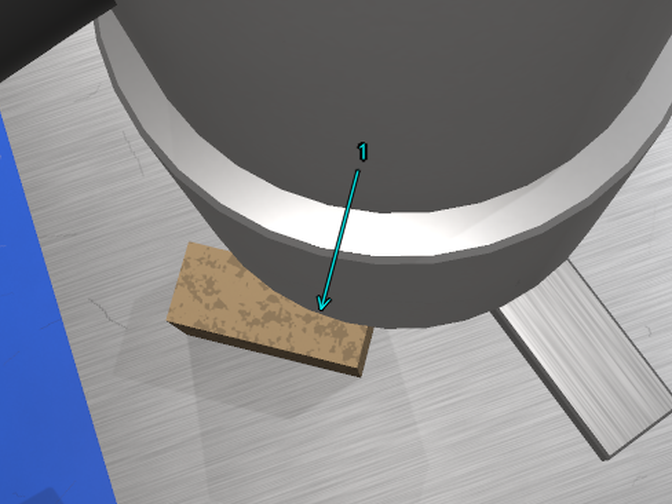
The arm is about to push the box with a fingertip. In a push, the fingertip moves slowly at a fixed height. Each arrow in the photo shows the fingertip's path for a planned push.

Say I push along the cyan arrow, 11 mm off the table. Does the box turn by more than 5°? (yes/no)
yes

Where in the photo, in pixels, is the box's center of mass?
[278, 312]

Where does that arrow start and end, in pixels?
From [357, 170] to [321, 309]
